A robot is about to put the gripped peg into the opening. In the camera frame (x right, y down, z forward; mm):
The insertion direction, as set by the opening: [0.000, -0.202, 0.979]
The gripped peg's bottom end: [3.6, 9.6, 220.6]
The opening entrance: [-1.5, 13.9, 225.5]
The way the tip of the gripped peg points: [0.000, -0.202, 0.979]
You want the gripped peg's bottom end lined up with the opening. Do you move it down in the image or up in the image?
Down
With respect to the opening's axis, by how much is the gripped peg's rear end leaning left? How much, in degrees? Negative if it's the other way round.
0
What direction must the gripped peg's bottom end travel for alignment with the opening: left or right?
Left
